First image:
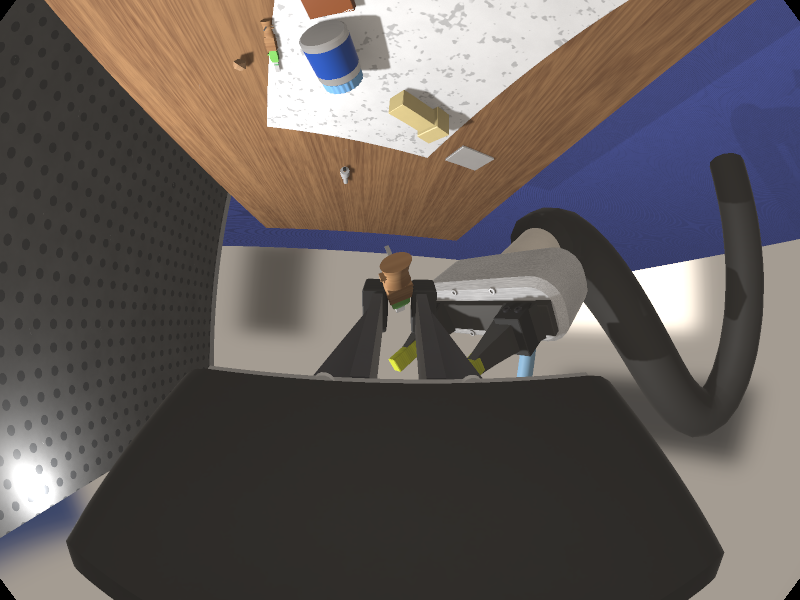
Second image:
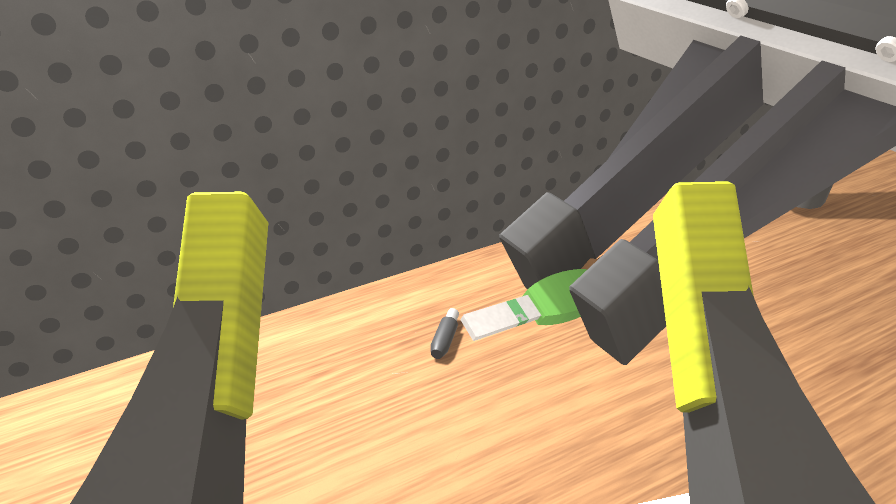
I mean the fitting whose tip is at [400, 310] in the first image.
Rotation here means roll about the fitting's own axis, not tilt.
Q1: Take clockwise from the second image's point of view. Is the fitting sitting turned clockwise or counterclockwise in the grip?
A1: clockwise
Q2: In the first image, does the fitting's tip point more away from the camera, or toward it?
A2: away
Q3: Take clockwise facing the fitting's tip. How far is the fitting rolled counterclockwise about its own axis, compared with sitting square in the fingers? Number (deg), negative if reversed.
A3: -23
